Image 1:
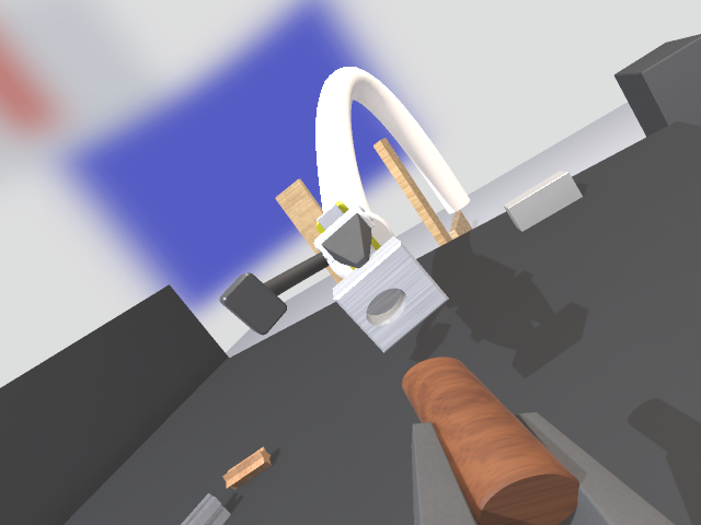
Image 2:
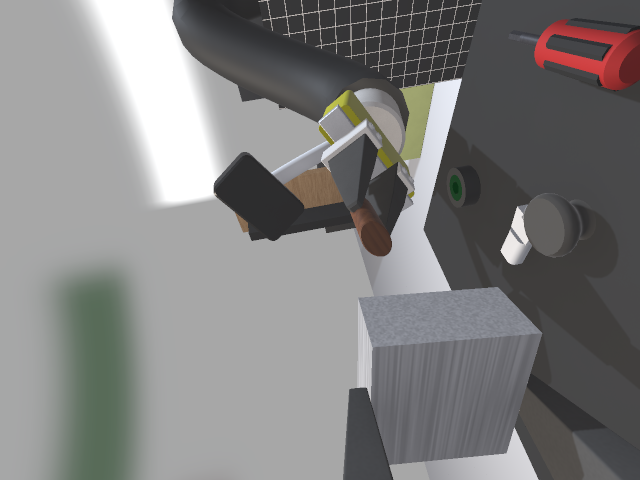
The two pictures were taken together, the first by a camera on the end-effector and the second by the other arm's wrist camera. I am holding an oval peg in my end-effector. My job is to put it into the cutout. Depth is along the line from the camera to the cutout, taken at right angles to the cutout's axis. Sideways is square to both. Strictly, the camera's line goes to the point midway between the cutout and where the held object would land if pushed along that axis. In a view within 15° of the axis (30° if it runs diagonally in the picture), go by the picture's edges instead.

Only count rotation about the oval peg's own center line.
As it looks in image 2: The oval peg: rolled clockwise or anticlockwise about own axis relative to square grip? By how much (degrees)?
6° clockwise
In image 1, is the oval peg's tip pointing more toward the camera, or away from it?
Away
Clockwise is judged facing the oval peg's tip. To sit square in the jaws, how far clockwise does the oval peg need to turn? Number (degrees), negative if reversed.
-6
